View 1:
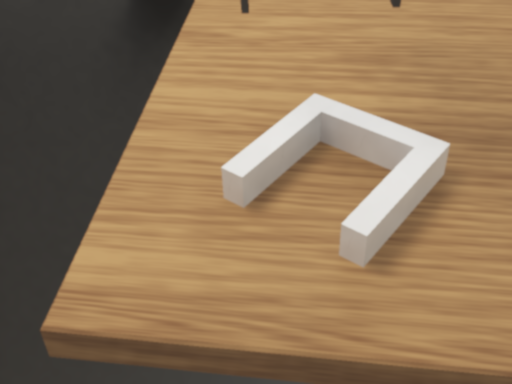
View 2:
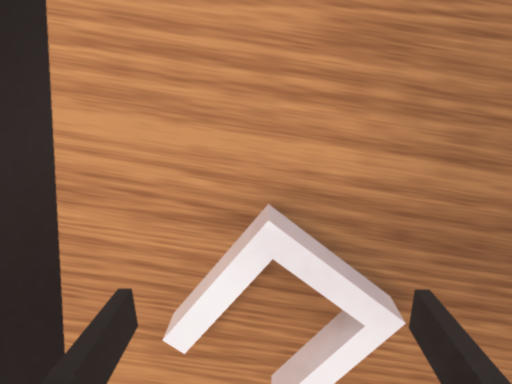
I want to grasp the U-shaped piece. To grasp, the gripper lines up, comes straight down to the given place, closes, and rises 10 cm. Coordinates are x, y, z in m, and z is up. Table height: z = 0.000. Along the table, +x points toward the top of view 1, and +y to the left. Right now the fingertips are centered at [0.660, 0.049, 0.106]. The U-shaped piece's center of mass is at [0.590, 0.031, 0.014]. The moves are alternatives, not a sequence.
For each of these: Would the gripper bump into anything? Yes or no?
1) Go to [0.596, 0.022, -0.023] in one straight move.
Yes
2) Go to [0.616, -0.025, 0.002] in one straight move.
Yes
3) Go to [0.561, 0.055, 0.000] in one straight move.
Yes
